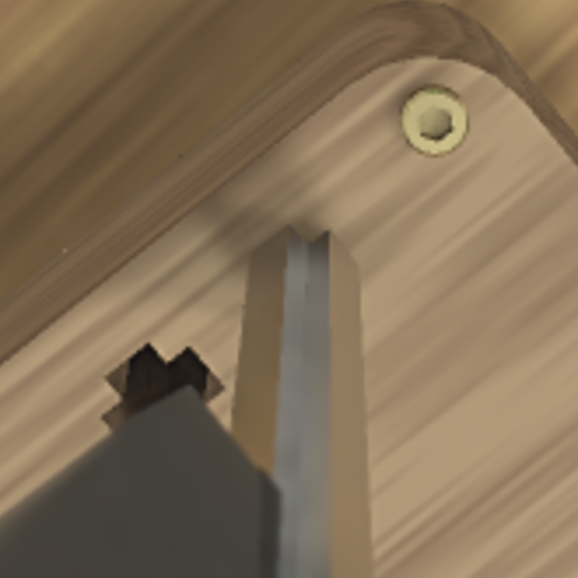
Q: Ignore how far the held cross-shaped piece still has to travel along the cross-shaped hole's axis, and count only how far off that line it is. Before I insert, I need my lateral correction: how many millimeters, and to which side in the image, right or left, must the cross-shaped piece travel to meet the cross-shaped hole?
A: 9 mm, left

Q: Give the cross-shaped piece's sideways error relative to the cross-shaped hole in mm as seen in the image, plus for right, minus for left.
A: +9 mm

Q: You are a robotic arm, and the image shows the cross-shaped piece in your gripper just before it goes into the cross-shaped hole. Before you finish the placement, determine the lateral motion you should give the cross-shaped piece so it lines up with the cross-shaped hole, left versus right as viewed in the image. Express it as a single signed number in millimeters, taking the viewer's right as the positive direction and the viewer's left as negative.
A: -9 mm

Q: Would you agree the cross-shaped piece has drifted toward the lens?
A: Yes
